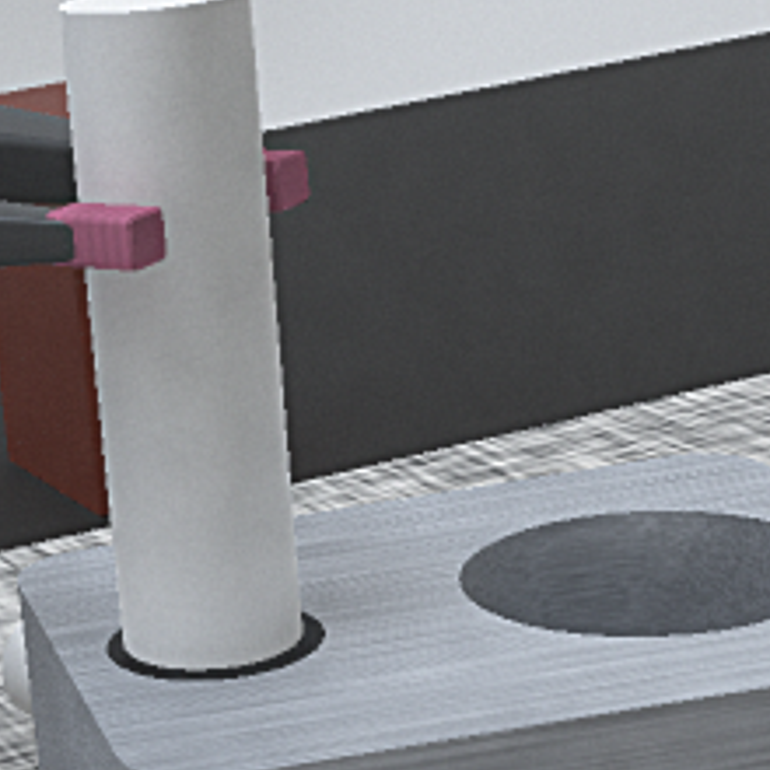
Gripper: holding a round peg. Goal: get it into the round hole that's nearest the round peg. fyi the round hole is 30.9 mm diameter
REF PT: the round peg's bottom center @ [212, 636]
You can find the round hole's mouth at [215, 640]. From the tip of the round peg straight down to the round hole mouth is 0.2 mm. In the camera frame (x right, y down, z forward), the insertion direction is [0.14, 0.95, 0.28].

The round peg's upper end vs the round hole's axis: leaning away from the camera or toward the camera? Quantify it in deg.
0°
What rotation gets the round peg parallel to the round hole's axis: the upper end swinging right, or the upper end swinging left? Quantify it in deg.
0°
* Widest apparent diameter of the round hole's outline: 218 px
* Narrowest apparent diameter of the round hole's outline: 78 px
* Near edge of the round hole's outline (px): [218, 680]
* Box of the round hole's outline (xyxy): [107, 601, 324, 681]
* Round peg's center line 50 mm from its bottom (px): [181, 297]
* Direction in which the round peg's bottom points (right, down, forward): [0.13, 0.95, 0.28]
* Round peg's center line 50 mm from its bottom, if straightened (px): [180, 297]
